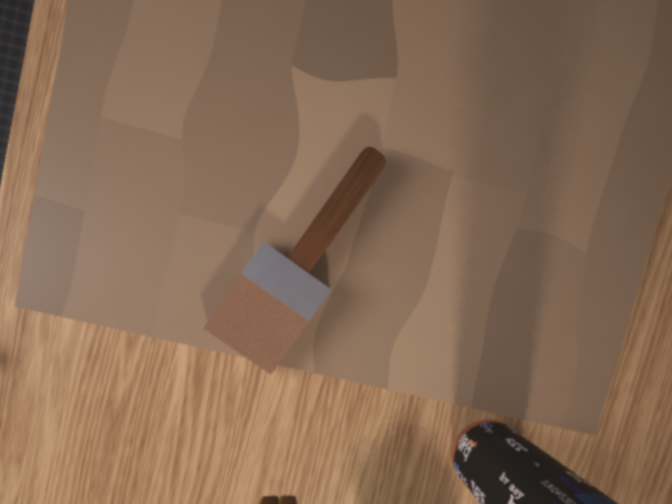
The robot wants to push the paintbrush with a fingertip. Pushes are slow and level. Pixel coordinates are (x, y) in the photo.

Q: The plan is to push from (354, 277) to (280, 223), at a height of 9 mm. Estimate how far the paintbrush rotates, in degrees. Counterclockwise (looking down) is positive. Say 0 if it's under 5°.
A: 31

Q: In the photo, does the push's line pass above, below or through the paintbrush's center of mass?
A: Above it

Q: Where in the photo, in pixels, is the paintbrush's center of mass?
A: (292, 274)
